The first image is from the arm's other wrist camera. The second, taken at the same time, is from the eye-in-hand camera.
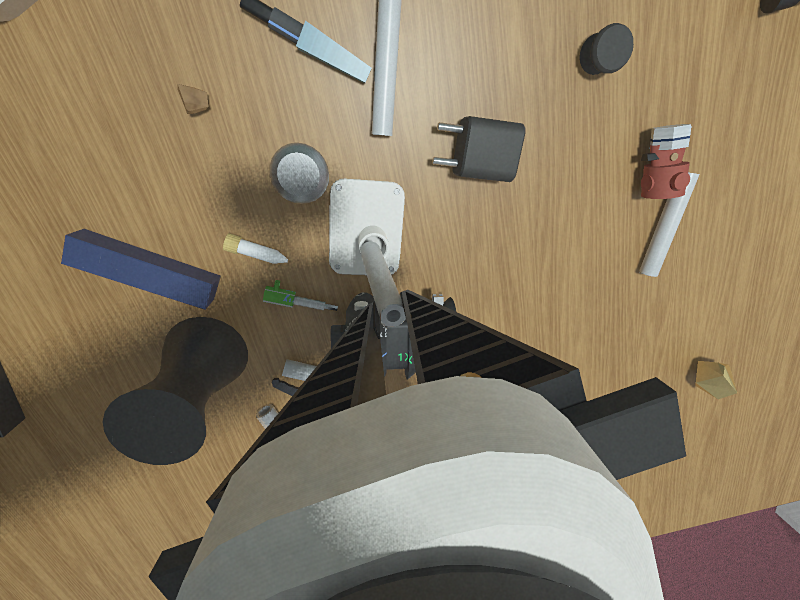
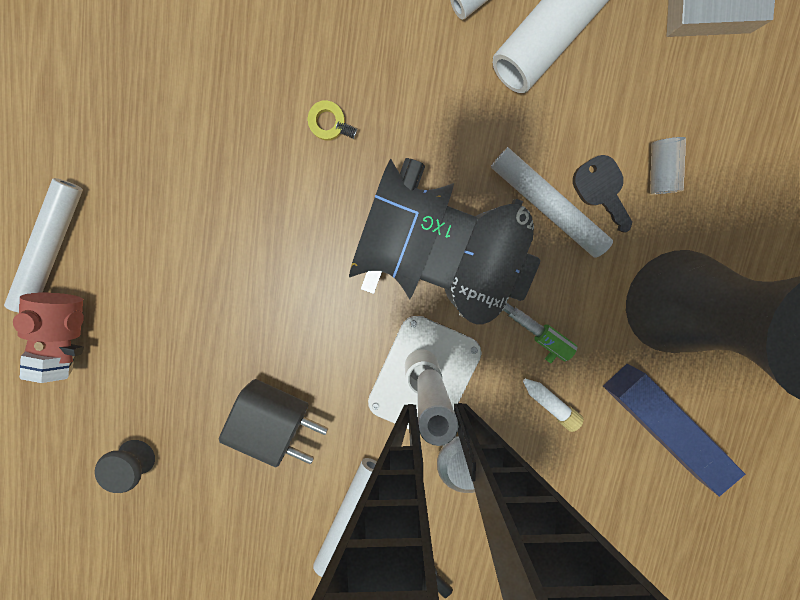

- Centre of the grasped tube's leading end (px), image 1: (370, 250)
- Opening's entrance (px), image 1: (374, 248)
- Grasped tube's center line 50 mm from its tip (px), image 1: (384, 291)
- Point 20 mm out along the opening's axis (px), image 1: (376, 257)
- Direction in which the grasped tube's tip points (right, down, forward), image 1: [-0.21, -0.51, 0.84]
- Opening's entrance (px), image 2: (423, 379)
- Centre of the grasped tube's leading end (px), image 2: (429, 381)
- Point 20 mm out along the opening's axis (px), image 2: (426, 395)
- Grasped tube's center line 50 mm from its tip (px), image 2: (434, 407)
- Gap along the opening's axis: 2.9 mm
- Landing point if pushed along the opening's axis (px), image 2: (429, 379)
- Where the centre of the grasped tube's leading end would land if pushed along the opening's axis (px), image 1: (370, 249)
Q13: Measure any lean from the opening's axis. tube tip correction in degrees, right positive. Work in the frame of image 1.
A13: 4
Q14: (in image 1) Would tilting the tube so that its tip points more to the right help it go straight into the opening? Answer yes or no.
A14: yes
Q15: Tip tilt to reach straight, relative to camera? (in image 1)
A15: 9° away from the camera.
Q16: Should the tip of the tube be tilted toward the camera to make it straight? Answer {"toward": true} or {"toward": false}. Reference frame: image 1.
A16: {"toward": false}
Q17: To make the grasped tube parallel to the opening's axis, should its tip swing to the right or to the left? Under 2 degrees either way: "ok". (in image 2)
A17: ok
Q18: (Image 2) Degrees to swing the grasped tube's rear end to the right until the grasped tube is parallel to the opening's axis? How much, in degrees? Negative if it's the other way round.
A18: 0
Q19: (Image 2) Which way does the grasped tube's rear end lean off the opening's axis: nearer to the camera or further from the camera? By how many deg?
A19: Nearer, 10 degrees
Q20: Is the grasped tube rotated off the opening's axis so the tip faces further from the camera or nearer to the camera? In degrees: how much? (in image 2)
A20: Further, 10 degrees
